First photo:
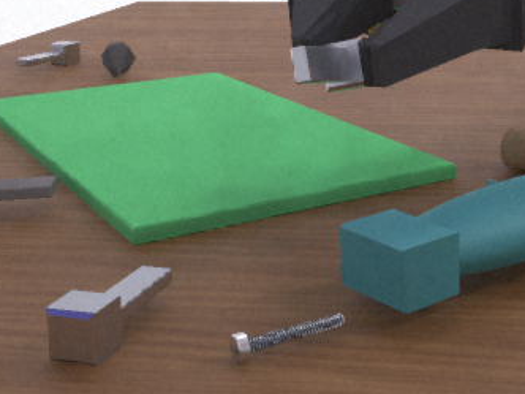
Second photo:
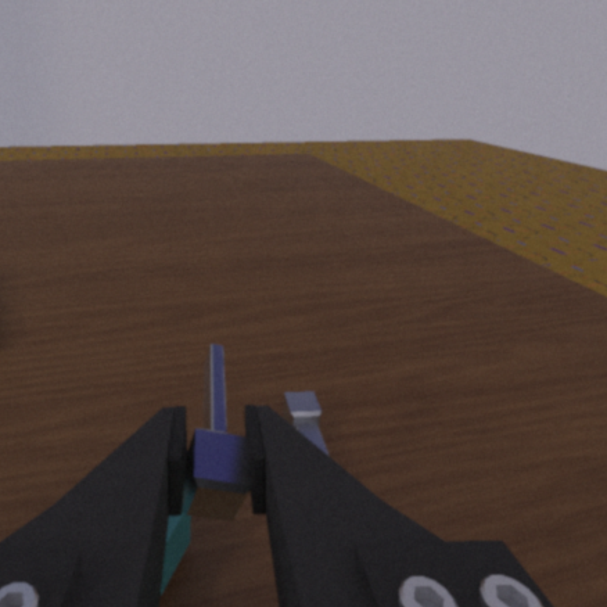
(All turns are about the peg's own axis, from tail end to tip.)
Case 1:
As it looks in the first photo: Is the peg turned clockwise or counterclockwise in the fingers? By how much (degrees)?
counterclockwise, 16°

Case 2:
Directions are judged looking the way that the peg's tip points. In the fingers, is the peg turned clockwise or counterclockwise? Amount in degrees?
clockwise, 16°

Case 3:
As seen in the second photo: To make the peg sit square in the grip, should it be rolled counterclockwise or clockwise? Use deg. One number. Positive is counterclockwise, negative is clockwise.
16
